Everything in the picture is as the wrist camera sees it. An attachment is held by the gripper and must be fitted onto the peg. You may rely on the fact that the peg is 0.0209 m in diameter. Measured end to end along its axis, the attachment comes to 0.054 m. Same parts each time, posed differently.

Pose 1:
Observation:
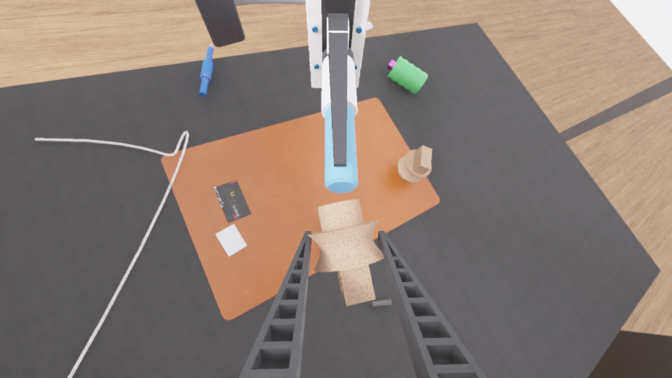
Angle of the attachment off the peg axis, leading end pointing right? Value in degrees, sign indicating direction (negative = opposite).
-10
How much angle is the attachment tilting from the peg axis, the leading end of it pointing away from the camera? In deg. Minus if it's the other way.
-18
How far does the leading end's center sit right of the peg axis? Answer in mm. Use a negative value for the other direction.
-2.3
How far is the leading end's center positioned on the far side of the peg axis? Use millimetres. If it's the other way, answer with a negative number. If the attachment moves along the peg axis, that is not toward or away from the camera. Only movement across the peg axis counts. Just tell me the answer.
-0.1
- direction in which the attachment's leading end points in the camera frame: [-0.20, -0.97, 0.11]
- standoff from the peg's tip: 10.6 mm

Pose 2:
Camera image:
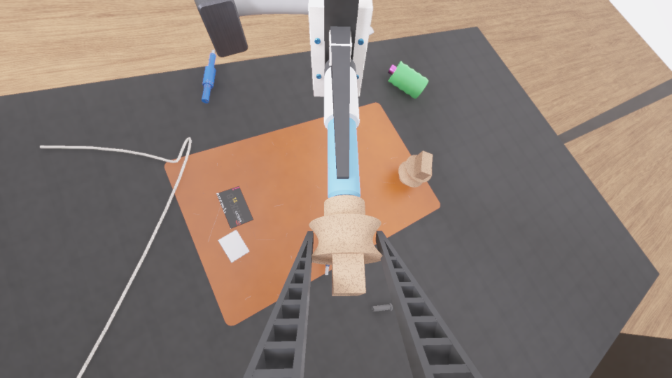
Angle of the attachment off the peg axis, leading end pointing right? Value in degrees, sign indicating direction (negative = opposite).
0
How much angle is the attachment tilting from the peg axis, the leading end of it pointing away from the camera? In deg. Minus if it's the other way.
0
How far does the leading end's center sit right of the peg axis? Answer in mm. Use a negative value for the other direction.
0.0
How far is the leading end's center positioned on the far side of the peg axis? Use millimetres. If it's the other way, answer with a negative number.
0.0
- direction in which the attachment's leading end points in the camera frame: [-0.02, -0.91, 0.42]
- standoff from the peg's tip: 2.4 mm

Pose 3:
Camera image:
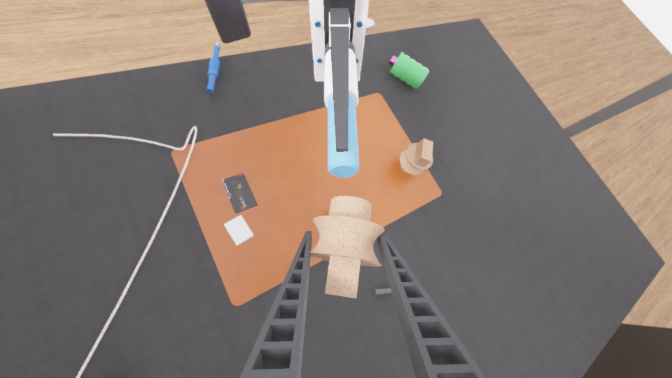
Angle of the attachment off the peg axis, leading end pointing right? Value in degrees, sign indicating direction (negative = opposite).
9
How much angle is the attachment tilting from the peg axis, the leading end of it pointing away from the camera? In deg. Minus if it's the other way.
-4
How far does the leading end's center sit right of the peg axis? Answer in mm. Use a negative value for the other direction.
4.1
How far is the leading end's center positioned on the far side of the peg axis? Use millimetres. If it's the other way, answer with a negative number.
0.3
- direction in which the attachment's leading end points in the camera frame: [0.14, -0.93, 0.35]
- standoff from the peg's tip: 22.2 mm

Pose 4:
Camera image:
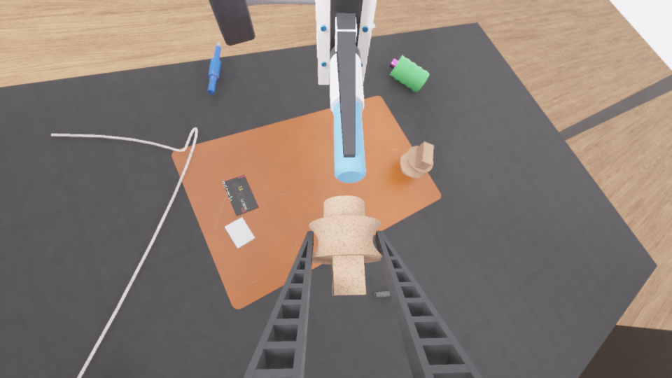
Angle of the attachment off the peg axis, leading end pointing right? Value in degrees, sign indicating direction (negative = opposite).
0
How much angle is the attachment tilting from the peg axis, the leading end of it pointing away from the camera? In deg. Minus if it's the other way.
-2
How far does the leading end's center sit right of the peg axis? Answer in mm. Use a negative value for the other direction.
-4.8
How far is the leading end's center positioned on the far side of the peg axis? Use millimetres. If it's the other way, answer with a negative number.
-1.3
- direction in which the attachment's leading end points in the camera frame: [-0.02, -0.92, 0.39]
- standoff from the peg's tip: 18.5 mm

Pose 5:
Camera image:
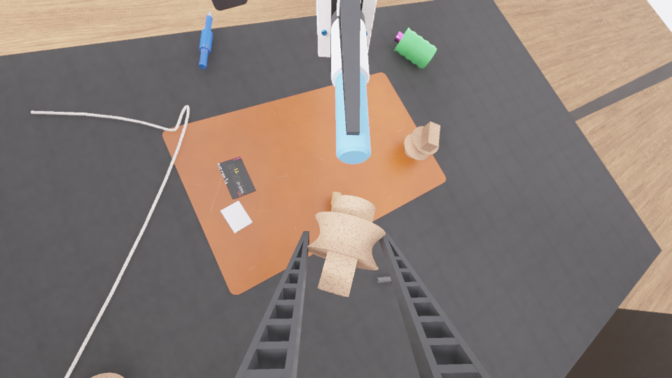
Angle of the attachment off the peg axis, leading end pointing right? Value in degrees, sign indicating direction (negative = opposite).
16
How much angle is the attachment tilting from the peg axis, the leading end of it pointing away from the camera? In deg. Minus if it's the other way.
3
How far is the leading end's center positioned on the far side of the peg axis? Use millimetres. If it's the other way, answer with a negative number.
17.1
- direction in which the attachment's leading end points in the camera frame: [0.27, -0.89, 0.38]
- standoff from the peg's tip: 23.8 mm

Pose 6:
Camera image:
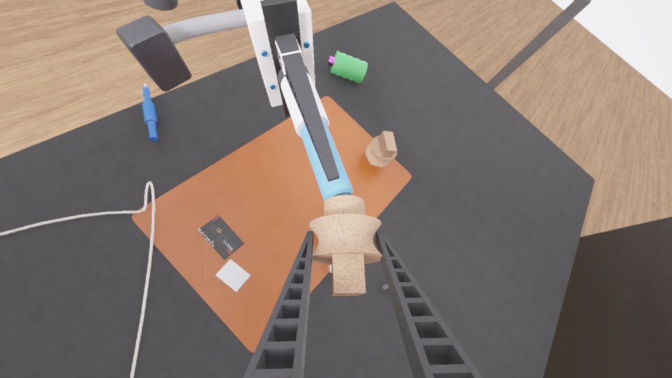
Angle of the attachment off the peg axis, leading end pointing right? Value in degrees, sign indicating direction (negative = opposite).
18
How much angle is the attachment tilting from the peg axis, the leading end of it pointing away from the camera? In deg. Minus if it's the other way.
4
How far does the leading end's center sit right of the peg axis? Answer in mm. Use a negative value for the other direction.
1.8
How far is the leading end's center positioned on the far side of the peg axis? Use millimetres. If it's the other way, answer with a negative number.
-6.5
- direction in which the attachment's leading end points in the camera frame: [-0.02, -0.91, 0.42]
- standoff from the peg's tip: 6.4 mm

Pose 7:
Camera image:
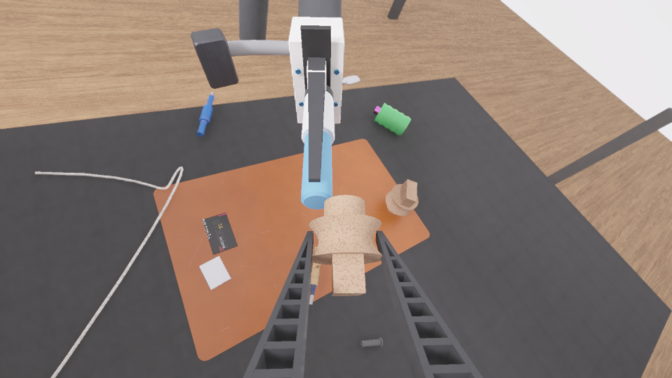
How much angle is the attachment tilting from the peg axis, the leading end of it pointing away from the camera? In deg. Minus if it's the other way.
-11
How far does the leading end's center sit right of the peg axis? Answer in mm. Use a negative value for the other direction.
17.8
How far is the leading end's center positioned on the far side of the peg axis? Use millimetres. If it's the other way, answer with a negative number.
-4.6
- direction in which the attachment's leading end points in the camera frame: [-0.02, -0.91, 0.42]
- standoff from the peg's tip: 3.2 mm

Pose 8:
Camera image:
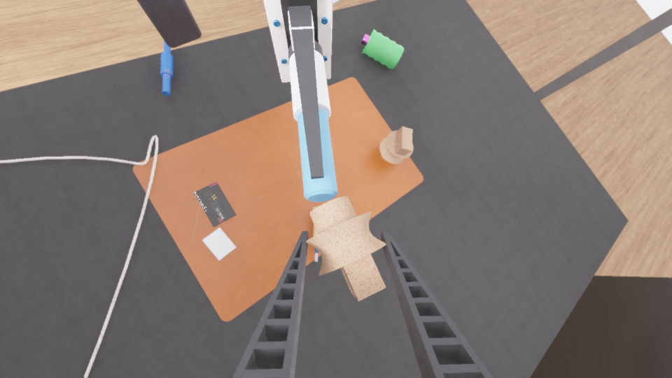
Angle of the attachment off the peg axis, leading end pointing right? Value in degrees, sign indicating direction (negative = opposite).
-17
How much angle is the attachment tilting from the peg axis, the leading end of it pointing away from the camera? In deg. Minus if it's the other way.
-5
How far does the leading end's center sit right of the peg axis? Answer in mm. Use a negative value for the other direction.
3.9
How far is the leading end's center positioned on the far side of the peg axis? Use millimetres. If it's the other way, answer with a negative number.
0.5
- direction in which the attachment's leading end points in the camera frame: [-0.41, -0.89, 0.20]
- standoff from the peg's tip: 4.9 mm
